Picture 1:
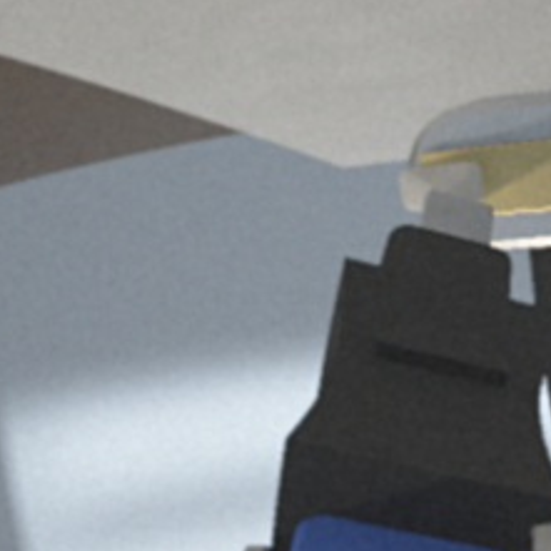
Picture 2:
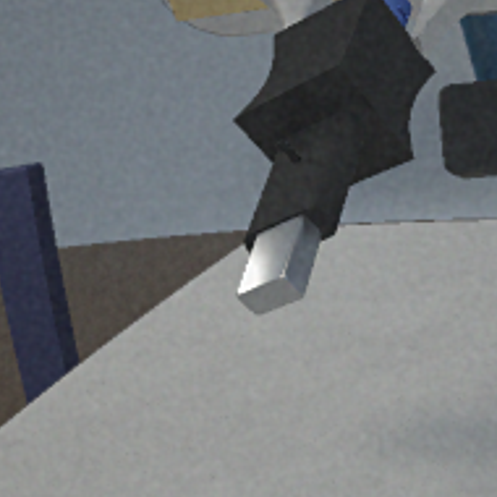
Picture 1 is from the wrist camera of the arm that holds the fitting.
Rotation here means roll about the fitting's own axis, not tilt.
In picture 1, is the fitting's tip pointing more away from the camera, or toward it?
away
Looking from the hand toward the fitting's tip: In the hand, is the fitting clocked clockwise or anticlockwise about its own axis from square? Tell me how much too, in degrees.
23.1° clockwise
